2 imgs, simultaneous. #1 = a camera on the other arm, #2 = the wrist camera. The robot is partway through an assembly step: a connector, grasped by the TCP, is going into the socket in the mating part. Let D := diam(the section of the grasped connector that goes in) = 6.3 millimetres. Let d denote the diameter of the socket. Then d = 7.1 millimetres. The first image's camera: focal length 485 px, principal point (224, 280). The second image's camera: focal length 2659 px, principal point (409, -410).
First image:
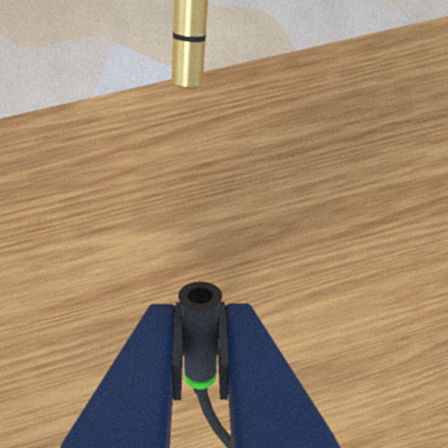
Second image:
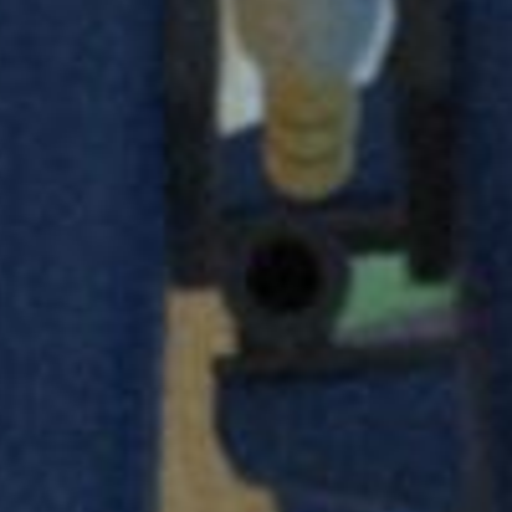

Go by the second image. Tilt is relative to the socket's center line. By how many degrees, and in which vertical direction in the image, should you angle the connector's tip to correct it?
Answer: 4° up
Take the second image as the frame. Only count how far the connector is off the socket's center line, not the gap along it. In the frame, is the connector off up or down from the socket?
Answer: down
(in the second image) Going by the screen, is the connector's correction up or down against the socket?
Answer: The correction is up on the screen.
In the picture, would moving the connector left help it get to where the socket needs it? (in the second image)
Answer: Yes
